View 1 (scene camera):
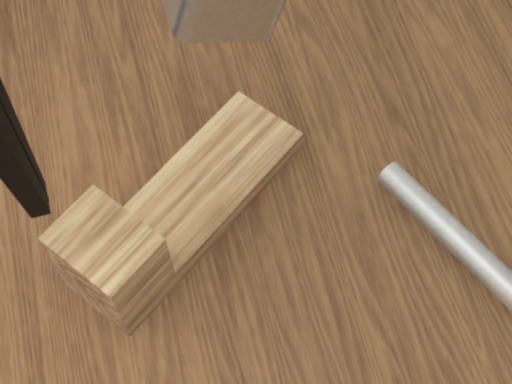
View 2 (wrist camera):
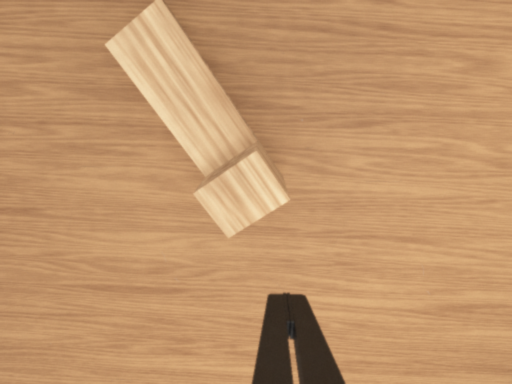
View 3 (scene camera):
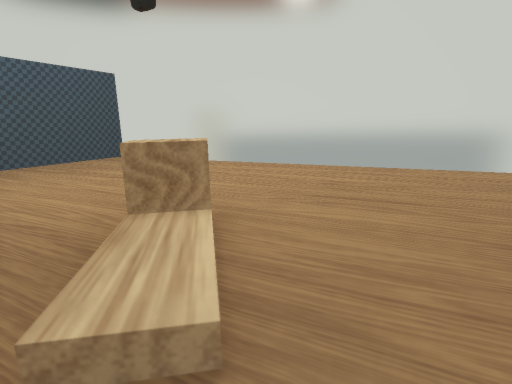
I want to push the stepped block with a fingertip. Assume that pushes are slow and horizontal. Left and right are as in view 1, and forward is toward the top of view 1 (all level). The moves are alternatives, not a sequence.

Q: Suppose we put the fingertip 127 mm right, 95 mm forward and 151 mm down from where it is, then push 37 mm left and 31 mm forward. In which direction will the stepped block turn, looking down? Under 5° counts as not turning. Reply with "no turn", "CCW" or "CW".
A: CCW

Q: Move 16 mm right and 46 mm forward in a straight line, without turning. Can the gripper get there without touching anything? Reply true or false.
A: true

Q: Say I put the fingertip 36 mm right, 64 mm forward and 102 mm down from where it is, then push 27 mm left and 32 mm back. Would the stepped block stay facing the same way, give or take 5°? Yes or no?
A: Yes

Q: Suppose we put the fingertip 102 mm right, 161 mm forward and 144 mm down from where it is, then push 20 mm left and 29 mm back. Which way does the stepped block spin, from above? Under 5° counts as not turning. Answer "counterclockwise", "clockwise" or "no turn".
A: no turn

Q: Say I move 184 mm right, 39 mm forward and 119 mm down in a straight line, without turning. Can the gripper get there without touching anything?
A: Yes.
